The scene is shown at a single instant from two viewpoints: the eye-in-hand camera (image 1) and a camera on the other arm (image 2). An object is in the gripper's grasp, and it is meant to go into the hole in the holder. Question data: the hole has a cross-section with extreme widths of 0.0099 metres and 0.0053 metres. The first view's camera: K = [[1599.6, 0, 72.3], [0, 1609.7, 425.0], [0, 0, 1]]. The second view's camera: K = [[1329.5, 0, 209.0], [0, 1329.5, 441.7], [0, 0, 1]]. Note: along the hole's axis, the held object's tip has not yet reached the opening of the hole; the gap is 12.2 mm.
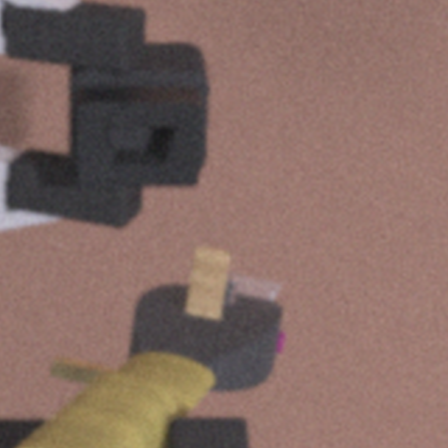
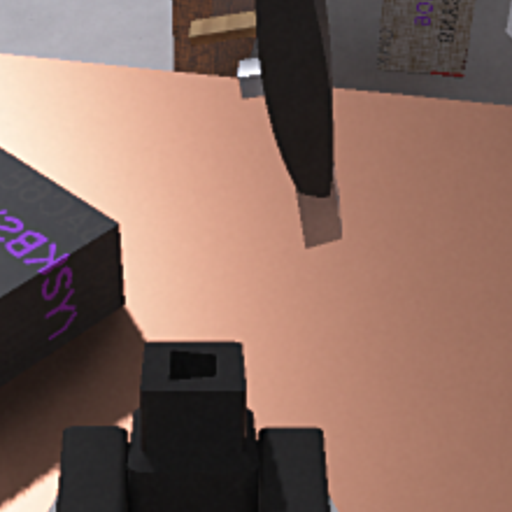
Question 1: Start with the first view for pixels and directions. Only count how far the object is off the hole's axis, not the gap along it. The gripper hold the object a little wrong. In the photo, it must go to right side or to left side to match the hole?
Left side

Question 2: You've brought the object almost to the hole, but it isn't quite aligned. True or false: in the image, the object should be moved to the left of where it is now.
True

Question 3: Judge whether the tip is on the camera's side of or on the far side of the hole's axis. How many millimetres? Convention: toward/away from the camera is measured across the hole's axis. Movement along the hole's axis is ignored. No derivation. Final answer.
17.4 mm to the far side

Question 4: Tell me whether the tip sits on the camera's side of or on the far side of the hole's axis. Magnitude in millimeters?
17.4 mm to the far side

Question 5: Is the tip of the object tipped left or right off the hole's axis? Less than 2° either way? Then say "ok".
right

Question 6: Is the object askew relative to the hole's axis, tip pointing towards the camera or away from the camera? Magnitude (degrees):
14° away

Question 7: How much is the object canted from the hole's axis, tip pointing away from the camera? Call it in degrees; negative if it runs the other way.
14
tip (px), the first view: (246, 292)
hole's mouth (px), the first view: (139, 145)
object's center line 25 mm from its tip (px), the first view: (201, 339)
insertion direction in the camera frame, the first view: [0.01, -0.49, 0.87]
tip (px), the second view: (323, 227)
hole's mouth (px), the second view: (193, 365)
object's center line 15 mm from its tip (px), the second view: (306, 113)
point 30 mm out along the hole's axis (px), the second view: (194, 92)
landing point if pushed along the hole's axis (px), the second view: (319, 325)
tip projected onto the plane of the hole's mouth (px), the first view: (239, 255)

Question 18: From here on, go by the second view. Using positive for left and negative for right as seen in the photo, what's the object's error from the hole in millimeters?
-14.6 mm

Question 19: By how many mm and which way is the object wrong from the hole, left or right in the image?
14.6 mm right
